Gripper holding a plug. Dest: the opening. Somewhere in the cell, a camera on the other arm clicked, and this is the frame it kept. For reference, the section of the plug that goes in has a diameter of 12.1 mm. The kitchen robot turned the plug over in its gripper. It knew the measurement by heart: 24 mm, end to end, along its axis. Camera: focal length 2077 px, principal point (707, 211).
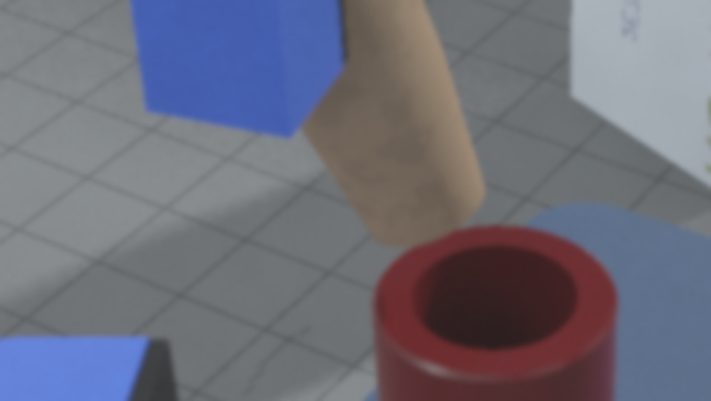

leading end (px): (427, 207)
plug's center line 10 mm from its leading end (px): (377, 104)
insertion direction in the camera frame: [-0.05, 0.80, 0.60]
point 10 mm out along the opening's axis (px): (493, 193)
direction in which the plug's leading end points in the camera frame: [0.29, 0.77, 0.56]
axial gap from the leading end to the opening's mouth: 6.3 mm
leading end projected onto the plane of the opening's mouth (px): (429, 271)
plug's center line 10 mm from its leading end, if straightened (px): (422, 100)
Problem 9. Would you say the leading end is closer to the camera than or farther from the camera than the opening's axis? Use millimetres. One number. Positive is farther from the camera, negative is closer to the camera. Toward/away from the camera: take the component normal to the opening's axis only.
+3.5
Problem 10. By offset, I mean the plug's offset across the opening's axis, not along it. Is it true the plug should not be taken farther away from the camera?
Yes
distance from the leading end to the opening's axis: 6.1 mm
